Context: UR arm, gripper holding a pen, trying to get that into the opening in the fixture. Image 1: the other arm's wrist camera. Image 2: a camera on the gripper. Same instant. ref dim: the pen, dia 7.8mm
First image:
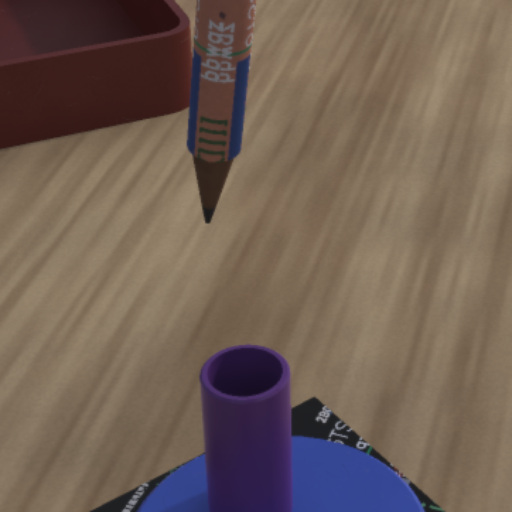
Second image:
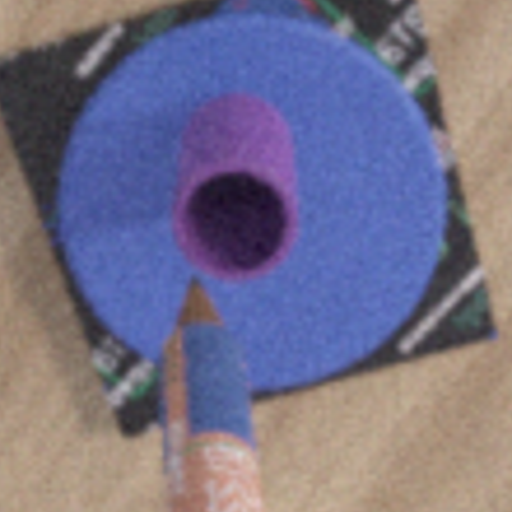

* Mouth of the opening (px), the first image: (245, 371)
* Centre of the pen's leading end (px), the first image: (207, 222)
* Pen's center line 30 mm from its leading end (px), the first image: (221, 59)
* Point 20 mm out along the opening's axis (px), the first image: (240, 271)
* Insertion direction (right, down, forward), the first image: [-0.05, 0.84, 0.53]
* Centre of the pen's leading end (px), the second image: (194, 278)
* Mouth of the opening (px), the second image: (235, 222)
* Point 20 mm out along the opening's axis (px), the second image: (233, 284)
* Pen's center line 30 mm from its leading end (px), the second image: (210, 457)
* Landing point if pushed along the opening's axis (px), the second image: (201, 191)
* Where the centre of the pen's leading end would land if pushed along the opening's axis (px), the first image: (216, 363)

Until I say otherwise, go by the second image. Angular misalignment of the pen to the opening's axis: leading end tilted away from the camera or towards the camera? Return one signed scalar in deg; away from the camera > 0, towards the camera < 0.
-9

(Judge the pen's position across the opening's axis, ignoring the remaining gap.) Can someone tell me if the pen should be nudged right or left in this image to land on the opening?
It should be nudged right.

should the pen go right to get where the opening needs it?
yes

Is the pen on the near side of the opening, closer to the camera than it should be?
Yes

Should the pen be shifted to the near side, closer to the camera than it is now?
No

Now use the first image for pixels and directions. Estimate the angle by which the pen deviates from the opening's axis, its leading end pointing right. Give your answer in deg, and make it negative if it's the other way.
-6

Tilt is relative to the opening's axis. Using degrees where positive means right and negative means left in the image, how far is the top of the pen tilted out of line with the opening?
6°
